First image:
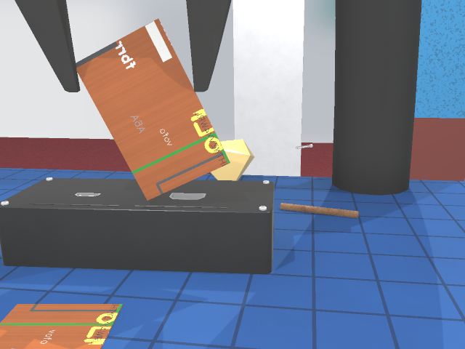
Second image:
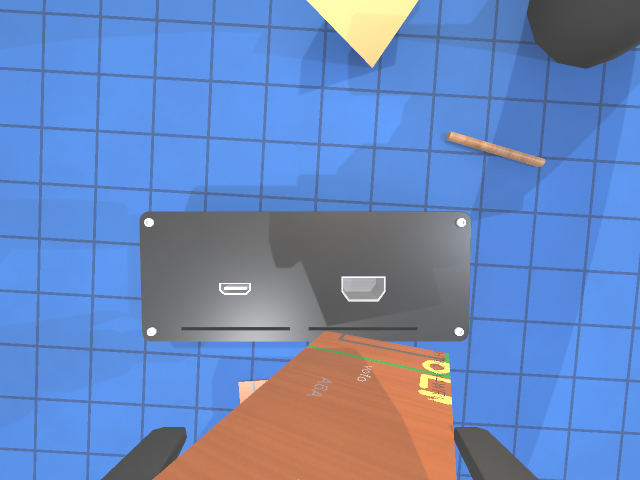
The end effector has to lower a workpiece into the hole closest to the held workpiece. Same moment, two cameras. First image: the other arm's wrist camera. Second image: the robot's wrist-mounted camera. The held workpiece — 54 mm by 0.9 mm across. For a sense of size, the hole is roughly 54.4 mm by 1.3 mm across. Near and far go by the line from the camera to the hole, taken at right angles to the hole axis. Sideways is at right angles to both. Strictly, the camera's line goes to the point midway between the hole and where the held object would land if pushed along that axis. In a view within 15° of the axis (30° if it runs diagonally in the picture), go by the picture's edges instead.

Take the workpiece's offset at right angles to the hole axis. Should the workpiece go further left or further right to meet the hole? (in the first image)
left
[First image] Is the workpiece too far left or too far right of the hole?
right
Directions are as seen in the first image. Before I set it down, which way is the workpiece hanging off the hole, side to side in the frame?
Right
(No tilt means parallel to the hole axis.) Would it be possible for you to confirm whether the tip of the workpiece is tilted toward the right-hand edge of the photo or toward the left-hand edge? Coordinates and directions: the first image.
It is tilted toward the right-hand edge.
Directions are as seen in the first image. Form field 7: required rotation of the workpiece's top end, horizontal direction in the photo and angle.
Right, 25°
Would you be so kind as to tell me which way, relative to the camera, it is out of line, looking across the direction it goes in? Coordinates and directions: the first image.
Toward the camera
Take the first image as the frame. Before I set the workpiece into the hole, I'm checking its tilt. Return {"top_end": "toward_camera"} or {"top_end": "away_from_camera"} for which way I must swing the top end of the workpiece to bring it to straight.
{"top_end": "toward_camera"}
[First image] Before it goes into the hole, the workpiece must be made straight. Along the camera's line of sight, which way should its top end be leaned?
Toward the camera
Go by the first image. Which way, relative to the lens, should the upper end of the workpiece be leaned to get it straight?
Toward the lens
